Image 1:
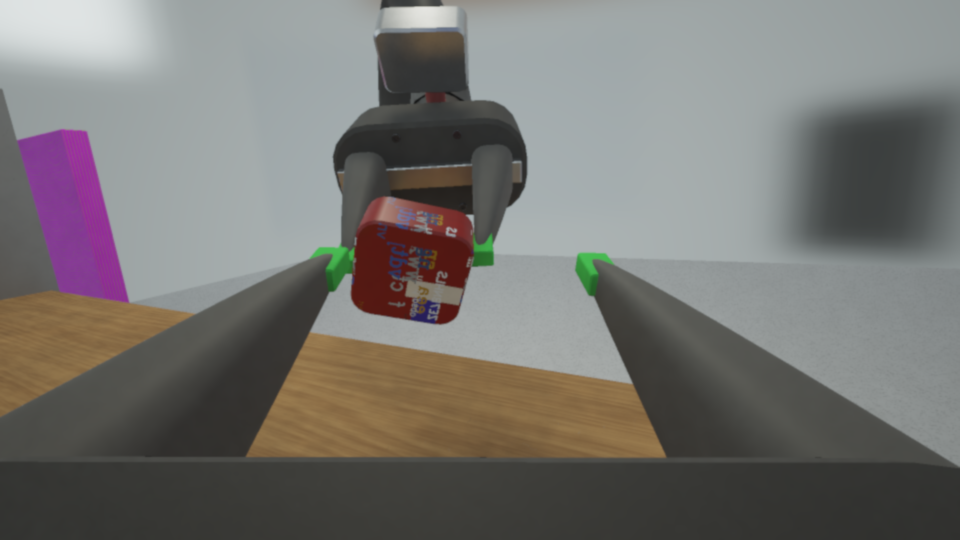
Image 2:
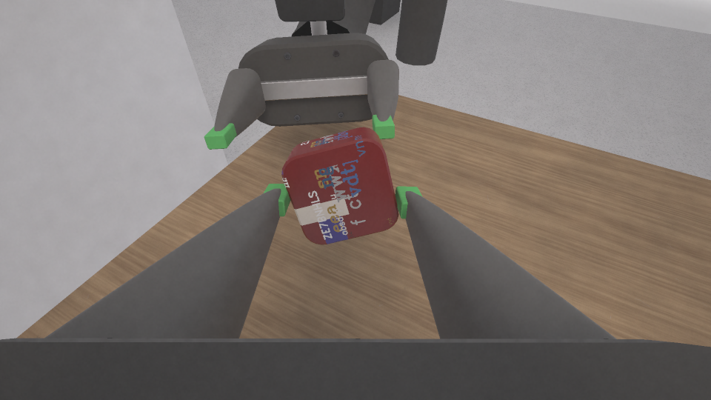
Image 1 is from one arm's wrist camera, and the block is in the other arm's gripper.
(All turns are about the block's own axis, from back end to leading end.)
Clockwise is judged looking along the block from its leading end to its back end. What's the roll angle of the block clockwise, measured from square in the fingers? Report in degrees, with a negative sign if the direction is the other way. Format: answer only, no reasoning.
16
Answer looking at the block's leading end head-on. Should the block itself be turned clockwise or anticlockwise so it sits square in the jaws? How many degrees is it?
Anticlockwise, 16°
